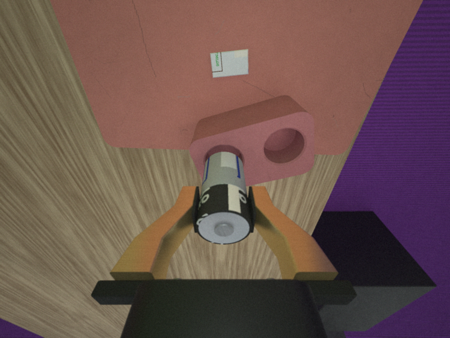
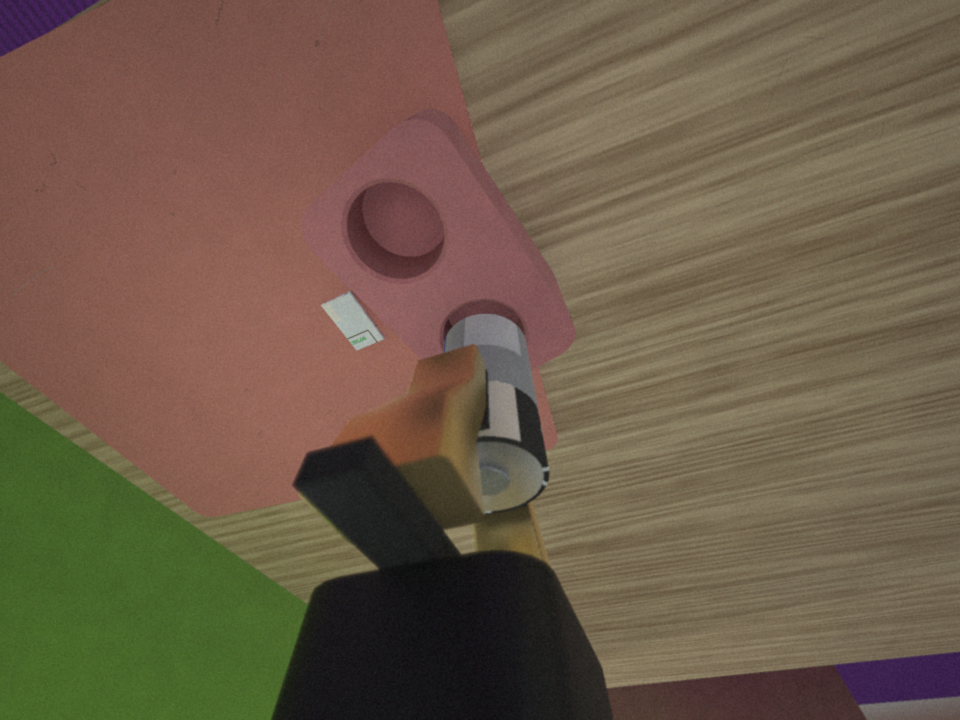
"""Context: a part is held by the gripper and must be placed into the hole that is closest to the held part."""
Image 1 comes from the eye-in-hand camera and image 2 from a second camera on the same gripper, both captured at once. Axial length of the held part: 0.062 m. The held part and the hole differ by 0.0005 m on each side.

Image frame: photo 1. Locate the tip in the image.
(223,168)
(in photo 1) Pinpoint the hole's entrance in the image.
(223,162)
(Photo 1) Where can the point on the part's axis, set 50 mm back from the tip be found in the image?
(223,214)
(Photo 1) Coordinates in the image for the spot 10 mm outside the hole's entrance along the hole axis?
(223,169)
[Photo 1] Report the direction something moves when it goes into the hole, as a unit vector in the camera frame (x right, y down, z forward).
[0.00, -0.58, 0.81]
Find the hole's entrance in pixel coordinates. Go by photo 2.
(484,338)
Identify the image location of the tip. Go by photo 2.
(485,349)
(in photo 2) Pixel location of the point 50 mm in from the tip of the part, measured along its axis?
(487,447)
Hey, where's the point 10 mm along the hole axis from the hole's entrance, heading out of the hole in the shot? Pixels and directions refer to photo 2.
(484,352)
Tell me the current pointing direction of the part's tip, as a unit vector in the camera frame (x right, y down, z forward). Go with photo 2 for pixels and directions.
[0.00, -0.58, 0.81]
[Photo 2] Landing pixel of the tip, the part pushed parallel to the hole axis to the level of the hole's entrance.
(484,338)
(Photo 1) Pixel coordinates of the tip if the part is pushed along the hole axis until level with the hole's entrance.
(223,162)
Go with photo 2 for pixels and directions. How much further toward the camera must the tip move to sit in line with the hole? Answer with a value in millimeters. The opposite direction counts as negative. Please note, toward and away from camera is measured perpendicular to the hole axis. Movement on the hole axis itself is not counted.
0
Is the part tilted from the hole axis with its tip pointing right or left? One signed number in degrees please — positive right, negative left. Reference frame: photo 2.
0
